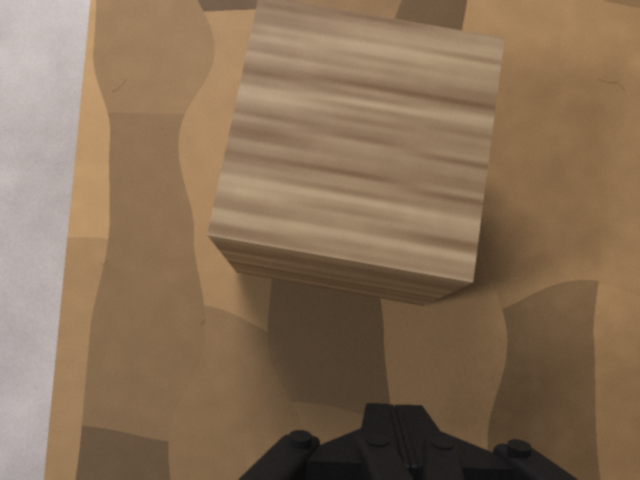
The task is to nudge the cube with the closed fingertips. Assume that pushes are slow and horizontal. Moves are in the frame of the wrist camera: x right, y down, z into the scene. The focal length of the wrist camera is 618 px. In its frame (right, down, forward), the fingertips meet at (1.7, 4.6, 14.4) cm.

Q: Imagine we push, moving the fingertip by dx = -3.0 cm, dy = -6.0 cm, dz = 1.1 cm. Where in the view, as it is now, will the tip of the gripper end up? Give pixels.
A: (266, 185)

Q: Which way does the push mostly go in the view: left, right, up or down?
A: up

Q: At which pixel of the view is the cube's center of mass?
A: (351, 171)

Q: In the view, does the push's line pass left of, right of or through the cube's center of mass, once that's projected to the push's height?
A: Left of it

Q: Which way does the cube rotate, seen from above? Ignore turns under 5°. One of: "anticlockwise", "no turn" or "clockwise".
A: clockwise

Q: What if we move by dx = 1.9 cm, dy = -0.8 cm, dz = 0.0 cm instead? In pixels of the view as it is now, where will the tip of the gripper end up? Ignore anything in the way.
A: (472, 403)

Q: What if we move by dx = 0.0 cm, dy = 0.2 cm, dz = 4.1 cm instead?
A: (375, 400)
